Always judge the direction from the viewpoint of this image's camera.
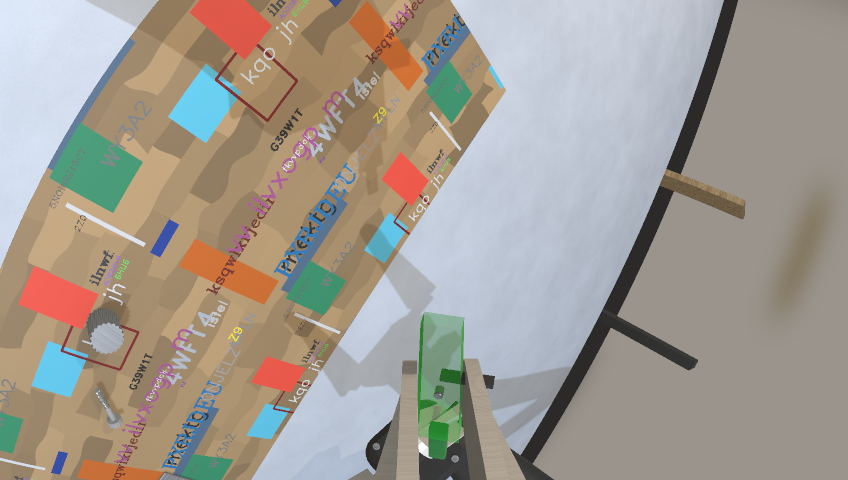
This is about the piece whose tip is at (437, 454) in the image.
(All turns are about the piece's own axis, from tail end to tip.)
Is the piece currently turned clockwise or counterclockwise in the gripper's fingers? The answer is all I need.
Clockwise
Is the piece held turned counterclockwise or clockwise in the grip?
Clockwise
